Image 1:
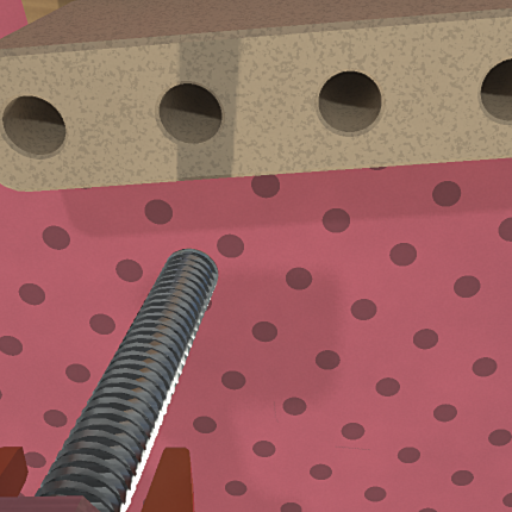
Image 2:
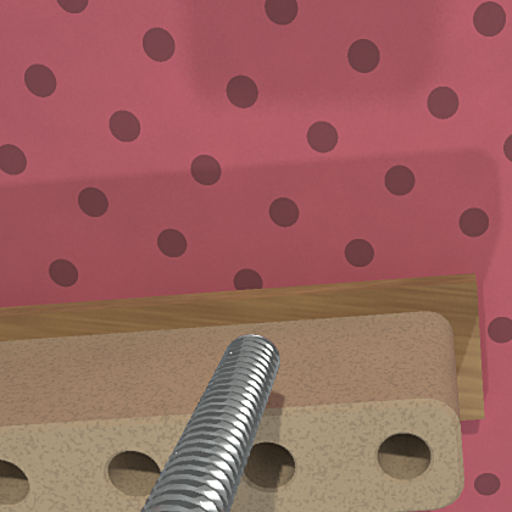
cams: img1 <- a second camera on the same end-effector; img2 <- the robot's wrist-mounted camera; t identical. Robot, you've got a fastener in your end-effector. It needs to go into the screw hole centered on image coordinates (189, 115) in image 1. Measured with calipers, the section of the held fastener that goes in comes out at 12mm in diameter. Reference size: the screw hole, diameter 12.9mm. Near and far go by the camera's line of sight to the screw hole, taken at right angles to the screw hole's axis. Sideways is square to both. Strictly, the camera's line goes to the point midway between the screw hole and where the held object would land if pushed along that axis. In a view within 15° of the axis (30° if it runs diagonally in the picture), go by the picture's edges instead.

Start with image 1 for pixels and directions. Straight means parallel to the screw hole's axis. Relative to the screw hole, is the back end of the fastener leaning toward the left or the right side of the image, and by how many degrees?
Toward the left side, 3 degrees
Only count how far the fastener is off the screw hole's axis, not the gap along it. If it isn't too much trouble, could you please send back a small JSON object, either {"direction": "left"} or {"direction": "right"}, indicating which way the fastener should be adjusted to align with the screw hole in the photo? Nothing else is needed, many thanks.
{"direction": "left"}
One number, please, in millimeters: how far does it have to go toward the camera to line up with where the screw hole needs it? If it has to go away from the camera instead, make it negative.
+29.5 mm
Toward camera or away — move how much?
29.5 mm toward the camera.
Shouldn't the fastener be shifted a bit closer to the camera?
Yes
